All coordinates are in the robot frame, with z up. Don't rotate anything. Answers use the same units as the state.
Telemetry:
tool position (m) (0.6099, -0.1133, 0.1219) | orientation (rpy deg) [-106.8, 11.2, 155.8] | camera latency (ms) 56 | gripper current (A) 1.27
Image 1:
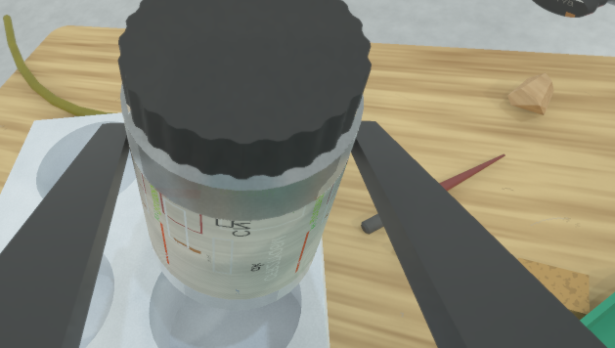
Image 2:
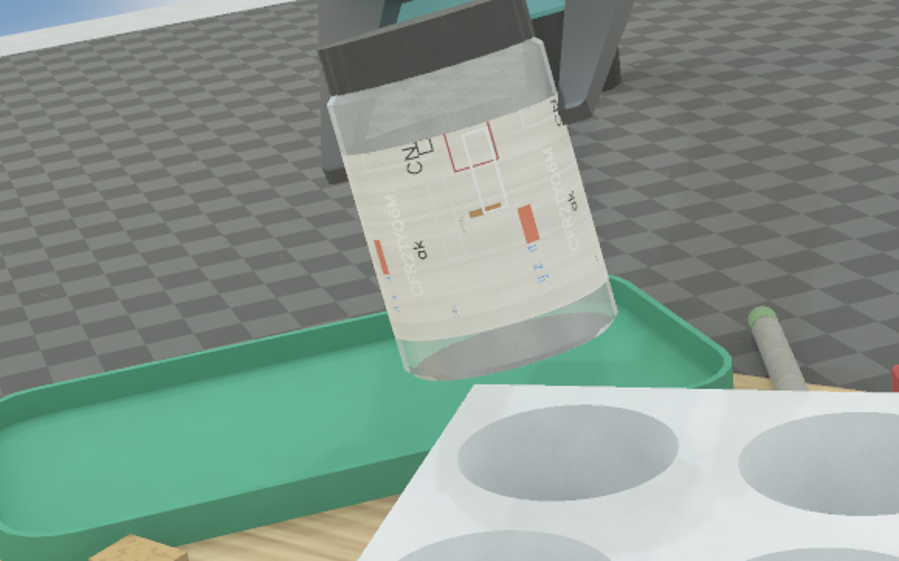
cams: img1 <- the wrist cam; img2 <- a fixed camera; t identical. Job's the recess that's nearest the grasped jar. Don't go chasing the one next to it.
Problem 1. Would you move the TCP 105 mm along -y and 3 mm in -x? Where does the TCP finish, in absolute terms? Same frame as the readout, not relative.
(0.6069, -0.2183, 0.1219)
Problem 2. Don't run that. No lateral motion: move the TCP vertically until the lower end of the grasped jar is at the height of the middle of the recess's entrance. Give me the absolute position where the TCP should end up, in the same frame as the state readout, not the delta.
(0.6099, -0.1133, 0.0885)
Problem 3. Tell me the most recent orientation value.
[-106.8, 11.2, 155.8]
